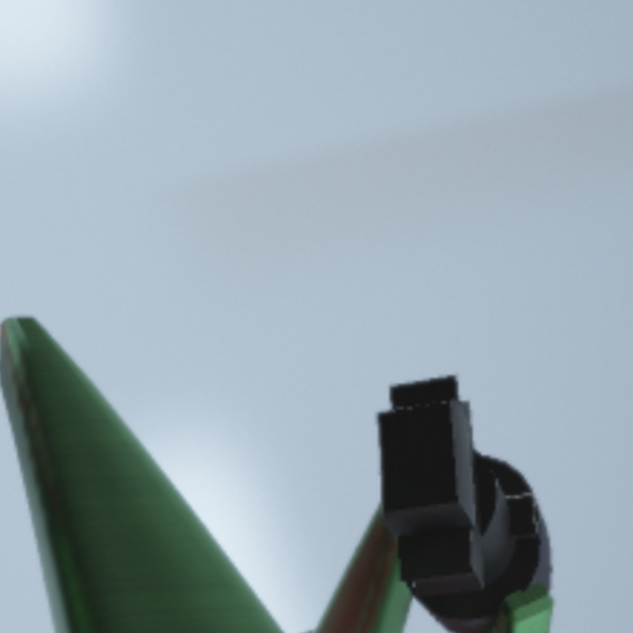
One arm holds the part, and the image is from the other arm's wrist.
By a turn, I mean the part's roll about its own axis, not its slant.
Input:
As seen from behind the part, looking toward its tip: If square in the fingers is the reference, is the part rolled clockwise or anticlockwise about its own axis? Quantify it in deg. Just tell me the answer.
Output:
anticlockwise, 31°

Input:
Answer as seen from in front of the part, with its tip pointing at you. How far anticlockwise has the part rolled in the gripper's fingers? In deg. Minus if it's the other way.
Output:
-31

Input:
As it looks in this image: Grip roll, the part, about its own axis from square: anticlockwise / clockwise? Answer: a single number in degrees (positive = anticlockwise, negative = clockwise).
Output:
-31
